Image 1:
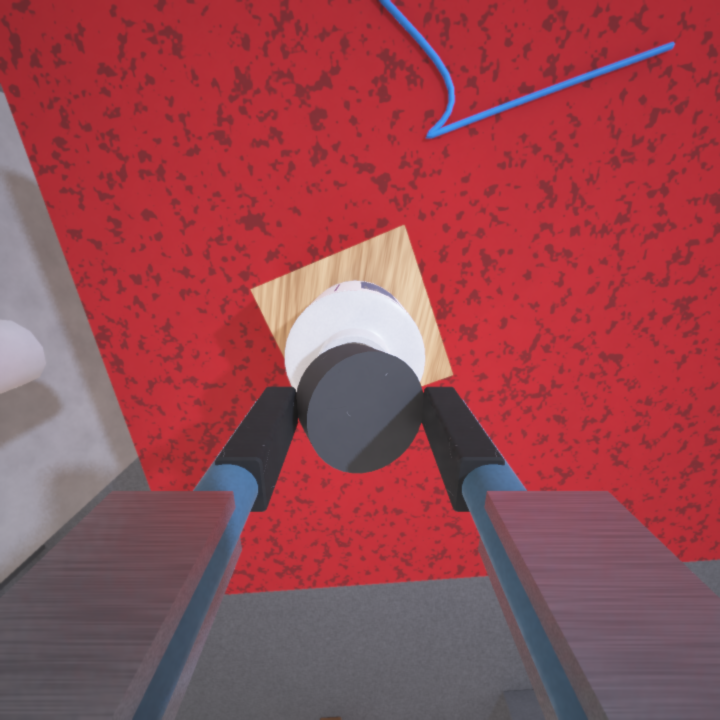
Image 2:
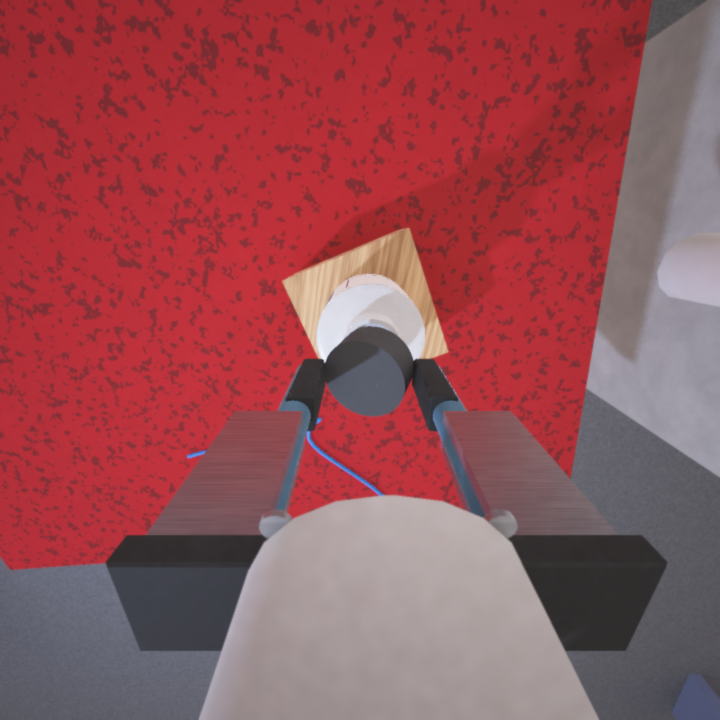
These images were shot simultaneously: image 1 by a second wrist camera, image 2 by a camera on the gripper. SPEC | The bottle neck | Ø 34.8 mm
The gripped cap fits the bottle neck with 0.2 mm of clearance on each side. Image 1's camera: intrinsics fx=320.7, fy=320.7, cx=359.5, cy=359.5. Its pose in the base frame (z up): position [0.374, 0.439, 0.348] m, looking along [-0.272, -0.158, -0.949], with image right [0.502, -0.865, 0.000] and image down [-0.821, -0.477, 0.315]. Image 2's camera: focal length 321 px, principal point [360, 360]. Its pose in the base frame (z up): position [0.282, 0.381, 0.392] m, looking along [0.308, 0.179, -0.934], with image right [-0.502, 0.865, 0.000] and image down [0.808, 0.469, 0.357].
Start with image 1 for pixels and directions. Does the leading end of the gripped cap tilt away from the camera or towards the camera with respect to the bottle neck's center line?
Away
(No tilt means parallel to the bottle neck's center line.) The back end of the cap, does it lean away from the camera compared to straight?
No
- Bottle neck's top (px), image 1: [354, 373]
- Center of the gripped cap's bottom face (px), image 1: [349, 397]
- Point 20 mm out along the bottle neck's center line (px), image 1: [353, 392]
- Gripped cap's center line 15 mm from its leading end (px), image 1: [365, 410]
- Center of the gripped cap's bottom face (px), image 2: [375, 362]
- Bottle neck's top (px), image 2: [371, 347]
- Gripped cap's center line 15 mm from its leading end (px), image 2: [365, 377]
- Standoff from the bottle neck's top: 24 mm
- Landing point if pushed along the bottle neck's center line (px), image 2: [373, 347]
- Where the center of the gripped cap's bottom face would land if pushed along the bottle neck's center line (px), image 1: [351, 373]
